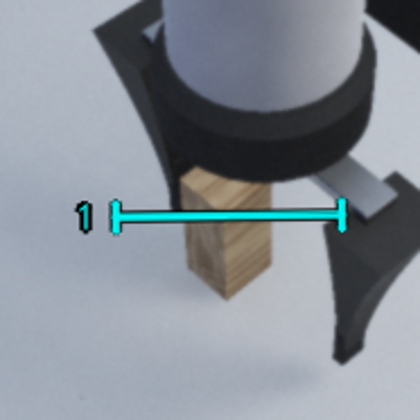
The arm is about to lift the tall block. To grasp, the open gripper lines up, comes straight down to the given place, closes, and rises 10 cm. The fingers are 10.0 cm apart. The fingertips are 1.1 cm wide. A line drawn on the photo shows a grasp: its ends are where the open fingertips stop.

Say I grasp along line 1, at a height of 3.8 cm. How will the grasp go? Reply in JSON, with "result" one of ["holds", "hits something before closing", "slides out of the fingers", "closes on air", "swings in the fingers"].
{"result": "holds"}
